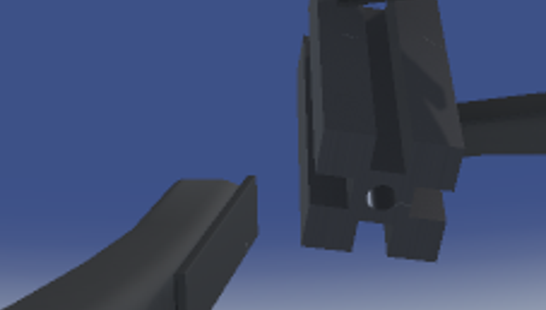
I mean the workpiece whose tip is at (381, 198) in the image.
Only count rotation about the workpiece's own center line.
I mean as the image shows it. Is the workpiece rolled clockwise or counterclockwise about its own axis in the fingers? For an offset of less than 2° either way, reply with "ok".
clockwise

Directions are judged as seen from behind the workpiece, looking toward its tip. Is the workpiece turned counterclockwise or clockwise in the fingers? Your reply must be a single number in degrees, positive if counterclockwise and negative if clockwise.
22
